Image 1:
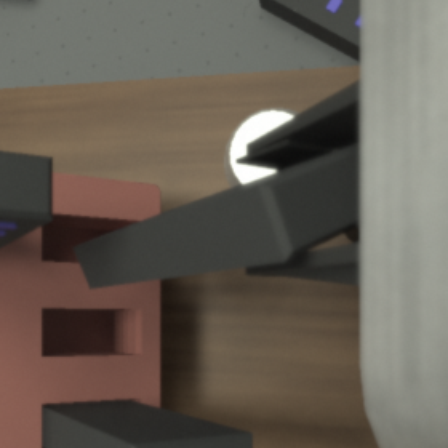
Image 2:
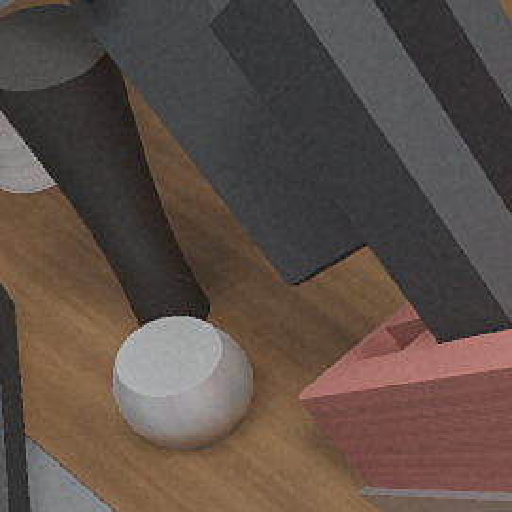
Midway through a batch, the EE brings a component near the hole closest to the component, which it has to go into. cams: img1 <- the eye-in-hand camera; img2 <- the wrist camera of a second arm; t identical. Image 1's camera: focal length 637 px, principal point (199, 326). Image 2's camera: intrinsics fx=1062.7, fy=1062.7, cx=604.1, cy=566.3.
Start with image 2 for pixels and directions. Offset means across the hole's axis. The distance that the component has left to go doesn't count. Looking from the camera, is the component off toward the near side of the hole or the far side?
Far side
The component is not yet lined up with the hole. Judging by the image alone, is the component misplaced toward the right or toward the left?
Toward the right
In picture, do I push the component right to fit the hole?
No
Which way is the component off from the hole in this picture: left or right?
right
